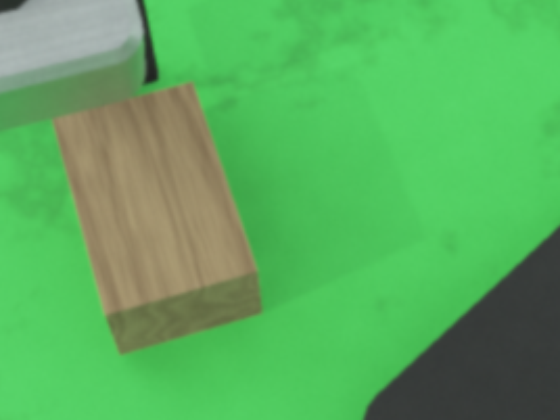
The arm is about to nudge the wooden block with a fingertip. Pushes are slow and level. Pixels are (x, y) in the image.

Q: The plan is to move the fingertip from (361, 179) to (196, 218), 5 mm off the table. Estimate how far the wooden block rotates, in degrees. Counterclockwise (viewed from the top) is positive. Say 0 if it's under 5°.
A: 0
